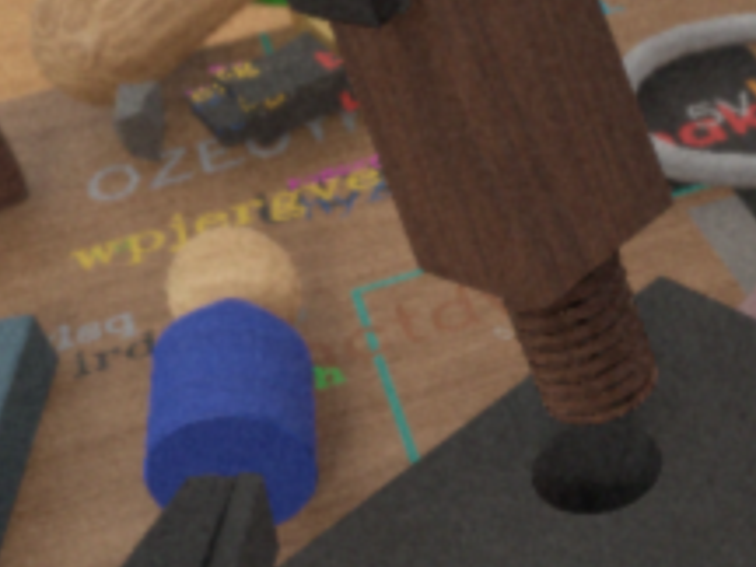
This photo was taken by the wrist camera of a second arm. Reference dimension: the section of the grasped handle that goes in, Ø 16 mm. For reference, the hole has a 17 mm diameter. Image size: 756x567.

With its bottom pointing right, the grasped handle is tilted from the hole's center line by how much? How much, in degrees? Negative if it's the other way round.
8
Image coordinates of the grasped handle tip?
(601, 388)
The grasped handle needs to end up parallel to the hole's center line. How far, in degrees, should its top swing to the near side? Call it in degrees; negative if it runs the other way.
6
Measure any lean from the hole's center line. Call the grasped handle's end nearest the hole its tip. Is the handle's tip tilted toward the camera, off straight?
Yes.
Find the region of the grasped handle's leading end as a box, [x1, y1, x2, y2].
[549, 354, 655, 424]
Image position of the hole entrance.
(596, 466)
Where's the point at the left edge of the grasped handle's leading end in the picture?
(549, 405)
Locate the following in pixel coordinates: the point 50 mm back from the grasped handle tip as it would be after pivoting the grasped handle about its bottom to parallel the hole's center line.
(532, 19)
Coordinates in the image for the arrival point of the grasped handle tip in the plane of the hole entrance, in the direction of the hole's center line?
(606, 412)
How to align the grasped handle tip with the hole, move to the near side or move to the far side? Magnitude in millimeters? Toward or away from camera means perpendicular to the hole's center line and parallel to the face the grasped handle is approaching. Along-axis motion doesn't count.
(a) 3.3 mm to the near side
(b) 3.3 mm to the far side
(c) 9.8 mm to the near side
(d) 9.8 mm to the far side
c
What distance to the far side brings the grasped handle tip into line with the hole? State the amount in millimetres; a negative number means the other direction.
-9.8
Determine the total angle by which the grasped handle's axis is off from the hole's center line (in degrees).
10°
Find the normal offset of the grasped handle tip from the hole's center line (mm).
10.2 mm
